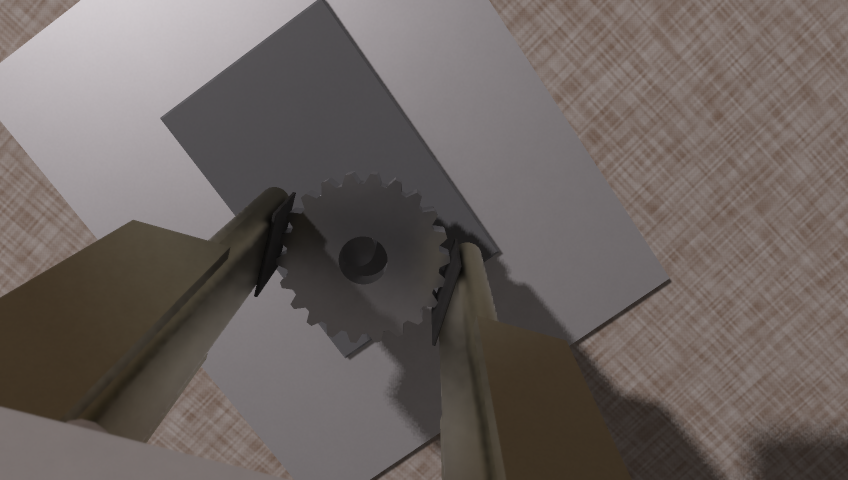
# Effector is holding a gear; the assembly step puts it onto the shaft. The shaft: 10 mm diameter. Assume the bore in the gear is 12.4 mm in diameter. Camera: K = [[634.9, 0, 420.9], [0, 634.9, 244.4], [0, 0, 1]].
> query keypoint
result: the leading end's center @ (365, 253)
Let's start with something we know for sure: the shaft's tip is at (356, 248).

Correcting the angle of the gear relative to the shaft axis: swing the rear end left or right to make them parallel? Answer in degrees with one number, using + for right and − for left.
0.8

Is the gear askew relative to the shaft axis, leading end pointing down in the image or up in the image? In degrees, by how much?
1.2° up

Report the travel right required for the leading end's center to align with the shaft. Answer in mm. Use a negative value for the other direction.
-2.7

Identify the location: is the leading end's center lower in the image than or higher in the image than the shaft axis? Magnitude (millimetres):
0.5 mm lower

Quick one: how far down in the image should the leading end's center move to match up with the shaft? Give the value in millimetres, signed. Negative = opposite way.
-0.5
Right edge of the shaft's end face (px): (375, 248)
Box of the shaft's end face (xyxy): [338, 230, 375, 266]
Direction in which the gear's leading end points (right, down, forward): [-0.01, -0.19, 0.98]
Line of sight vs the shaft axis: 11.1°

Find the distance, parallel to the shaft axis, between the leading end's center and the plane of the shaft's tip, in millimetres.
Hard to tell when looking along the axis: probably 0 to 12 mm. A side view would settle it.
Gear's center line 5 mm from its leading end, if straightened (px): (364, 256)
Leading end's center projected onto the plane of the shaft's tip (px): (366, 250)
